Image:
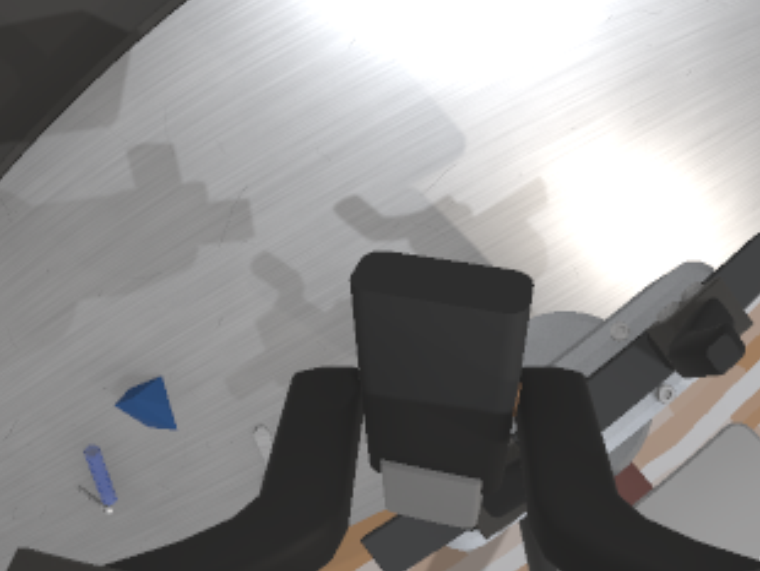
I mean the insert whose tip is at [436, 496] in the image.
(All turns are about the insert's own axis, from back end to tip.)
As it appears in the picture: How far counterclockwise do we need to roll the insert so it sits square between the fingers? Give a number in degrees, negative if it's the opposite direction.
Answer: 13.5
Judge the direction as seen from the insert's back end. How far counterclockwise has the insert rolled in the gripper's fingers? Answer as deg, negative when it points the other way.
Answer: -13.5
